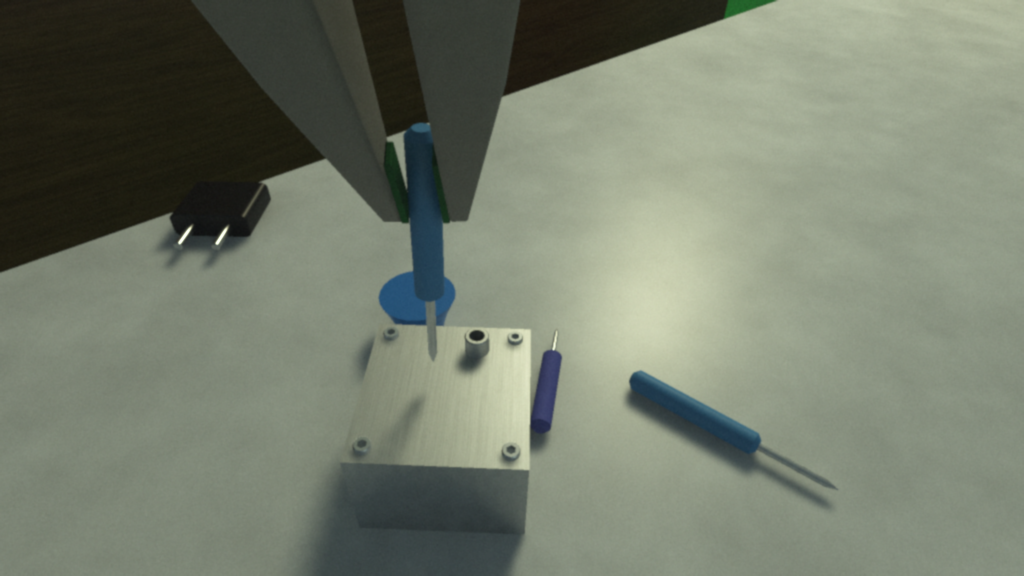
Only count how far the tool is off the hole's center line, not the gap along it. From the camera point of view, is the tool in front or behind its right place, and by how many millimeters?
In front, 10.7 mm

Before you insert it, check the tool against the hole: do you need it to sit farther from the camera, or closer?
Farther

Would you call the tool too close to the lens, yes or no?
Yes

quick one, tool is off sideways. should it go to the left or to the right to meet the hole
to the right

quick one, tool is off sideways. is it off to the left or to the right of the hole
to the left

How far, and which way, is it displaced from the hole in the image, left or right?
15.1 mm left

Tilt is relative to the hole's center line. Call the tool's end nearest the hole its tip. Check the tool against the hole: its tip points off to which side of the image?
Left
